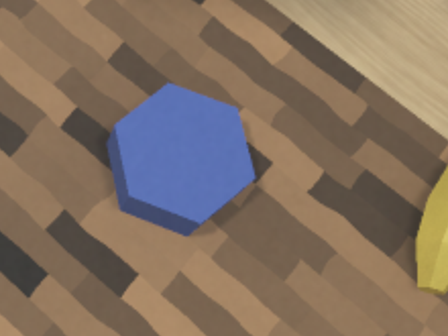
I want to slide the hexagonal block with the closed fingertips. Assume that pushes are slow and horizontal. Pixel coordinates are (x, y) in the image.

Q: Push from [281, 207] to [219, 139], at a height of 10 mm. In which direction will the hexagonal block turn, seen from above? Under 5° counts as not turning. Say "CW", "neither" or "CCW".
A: CCW
